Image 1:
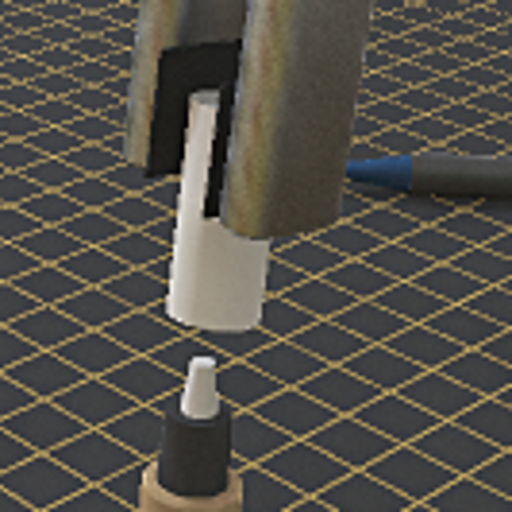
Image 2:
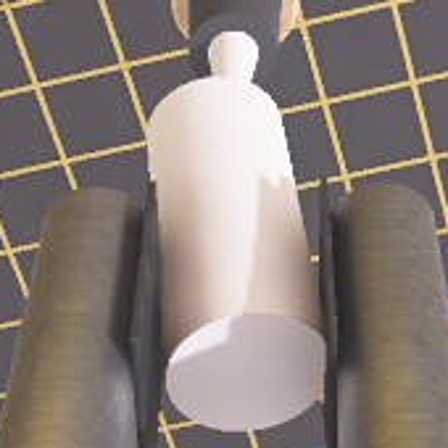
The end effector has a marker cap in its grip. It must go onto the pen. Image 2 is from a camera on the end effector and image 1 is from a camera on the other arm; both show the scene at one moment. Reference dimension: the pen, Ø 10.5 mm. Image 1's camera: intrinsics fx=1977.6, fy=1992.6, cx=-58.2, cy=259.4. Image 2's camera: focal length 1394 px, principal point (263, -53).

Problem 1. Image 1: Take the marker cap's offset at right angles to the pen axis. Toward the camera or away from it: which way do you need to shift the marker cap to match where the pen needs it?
Away

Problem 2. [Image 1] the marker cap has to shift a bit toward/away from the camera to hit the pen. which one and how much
away, 1.2 mm

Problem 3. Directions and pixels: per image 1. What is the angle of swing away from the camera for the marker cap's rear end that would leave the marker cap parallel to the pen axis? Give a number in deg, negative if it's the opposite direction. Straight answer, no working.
-10

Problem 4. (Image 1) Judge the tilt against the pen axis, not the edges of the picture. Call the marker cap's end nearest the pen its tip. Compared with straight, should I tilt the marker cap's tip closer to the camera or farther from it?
Farther from the camera.

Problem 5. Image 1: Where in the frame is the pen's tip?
(203, 361)

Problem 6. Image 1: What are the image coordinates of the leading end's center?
(213, 316)

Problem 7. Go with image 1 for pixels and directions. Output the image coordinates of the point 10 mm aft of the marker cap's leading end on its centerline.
(221, 246)

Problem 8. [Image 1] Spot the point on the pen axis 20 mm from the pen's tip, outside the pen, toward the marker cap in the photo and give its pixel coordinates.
(215, 231)

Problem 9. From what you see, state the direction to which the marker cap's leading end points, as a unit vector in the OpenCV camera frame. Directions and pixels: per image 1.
[-0.07, 0.95, 0.30]

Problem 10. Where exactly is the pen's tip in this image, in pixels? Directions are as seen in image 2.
(231, 89)

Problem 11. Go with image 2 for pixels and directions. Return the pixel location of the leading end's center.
(214, 129)

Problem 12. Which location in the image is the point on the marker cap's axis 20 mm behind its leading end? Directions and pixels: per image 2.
(235, 280)

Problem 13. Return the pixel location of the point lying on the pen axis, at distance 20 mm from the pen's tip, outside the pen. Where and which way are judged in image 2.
(226, 204)

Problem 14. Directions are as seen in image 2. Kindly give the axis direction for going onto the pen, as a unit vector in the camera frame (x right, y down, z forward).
[0.00, -0.41, 0.91]

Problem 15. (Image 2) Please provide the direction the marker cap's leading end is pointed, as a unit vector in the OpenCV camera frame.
[-0.12, -0.51, 0.85]

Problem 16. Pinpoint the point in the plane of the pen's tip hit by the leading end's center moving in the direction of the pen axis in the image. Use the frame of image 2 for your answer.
(217, 89)

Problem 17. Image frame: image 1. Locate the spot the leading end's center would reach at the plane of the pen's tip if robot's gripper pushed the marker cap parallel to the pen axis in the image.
(208, 366)

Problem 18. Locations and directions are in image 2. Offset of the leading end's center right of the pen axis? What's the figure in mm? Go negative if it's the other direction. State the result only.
-1.4

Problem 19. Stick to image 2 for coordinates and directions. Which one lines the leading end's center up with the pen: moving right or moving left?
Right
